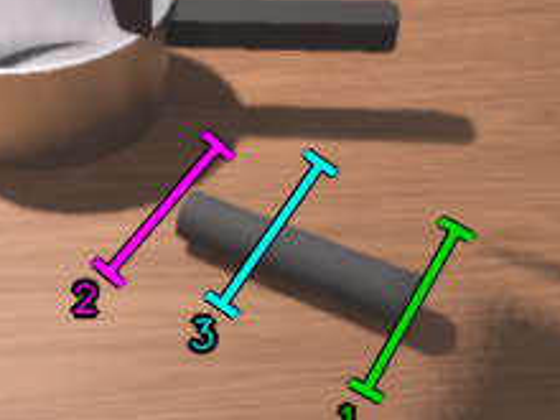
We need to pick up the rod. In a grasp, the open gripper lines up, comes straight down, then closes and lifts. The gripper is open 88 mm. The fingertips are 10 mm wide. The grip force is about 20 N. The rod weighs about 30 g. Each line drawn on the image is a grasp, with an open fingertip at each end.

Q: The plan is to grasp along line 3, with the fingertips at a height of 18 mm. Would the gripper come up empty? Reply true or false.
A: true
